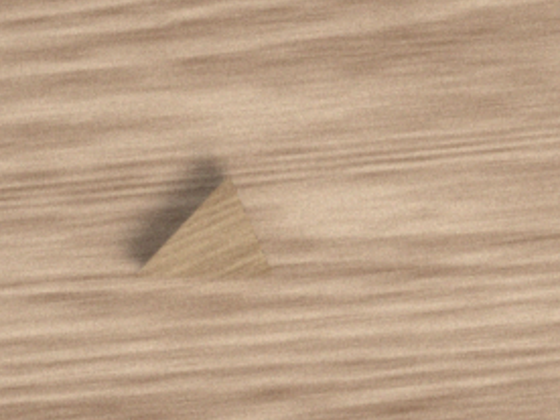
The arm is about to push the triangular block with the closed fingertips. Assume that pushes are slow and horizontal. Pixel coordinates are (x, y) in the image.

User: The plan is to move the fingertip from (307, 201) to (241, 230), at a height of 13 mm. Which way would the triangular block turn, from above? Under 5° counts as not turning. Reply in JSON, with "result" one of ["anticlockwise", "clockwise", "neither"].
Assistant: {"result": "neither"}
